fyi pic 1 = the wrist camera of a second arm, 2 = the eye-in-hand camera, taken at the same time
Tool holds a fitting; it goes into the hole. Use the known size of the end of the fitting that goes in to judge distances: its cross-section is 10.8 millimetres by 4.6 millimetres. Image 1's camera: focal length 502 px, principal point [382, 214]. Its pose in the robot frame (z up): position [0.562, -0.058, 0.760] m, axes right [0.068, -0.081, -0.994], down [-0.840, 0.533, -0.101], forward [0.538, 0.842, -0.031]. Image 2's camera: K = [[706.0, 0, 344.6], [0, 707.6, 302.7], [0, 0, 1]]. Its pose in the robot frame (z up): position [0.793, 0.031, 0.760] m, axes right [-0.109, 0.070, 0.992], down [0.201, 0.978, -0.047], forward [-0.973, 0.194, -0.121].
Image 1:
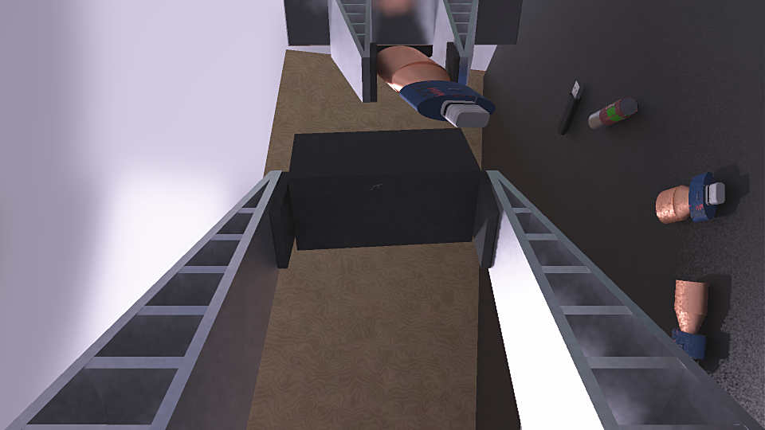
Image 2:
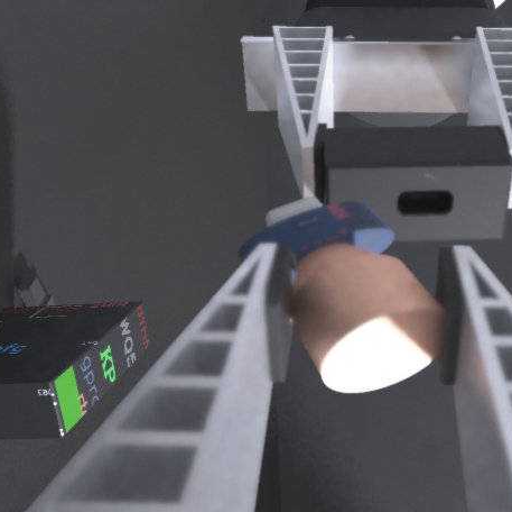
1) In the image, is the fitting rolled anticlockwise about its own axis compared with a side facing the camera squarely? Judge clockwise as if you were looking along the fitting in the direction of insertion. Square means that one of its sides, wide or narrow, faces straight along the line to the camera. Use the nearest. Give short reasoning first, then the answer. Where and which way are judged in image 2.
Across its tip, its midline runs from [267, 222] to [317, 204]
Square to the camera, that would run from [270, 228] to [314, 198]
So it's rolled about 18° clockwise
Final answer: No
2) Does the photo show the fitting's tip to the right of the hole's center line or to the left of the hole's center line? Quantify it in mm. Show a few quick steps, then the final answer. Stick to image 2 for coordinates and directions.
Tip at [292, 213], hole at [424, 203]
Gap along the axis ≈ 12.8 mm
Pushed straight in, it lands at [293, 185]
Its miss has a component of 127.5 px to the left
Scale that way ≈ 4.75 px/mm
Offset = 127.5 / 4.75 = 26.8 mm
Final answer: Left, 26.8 mm
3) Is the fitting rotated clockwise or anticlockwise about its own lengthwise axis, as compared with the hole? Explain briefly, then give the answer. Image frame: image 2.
Across its tip, its midline runs from [267, 222] to [317, 204]
Matched to the hole, that would run from [266, 217] to [317, 209]
So it's rolled about 11° anticlockwise
Final answer: Anticlockwise
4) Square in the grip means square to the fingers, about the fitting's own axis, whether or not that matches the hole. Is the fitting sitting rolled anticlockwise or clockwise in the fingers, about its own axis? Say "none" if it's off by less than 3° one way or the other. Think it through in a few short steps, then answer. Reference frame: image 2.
Across its tip, its midline runs from [267, 222] to [317, 204]
Square in the fingers, that would run from [266, 217] to [317, 209]
So it's rolled about 11° anticlockwise
Final answer: Anticlockwise
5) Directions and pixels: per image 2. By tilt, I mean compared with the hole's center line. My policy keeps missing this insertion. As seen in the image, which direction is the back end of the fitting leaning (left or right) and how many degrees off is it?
Right, 18 degrees
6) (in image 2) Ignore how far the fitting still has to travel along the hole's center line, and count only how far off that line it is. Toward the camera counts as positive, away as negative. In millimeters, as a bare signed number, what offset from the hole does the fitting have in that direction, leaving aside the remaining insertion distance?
8.0
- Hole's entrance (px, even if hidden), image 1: [373, 162]
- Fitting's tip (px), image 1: [472, 120]
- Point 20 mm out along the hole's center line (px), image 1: [368, 128]
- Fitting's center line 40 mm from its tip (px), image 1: [409, 71]
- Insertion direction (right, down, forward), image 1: [0.08, 0.57, -0.82]
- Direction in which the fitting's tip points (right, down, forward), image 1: [0.39, 0.54, -0.75]
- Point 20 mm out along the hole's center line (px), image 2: [438, 250]
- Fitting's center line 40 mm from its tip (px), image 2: [370, 323]
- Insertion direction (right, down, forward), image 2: [-0.04, -0.56, 0.83]
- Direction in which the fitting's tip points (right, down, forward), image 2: [-0.35, -0.51, 0.79]
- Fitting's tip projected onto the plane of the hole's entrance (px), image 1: [484, 141]
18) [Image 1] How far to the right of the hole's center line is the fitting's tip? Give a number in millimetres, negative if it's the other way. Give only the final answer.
+27.7
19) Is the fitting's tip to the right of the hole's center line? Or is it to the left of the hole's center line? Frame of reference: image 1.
Right
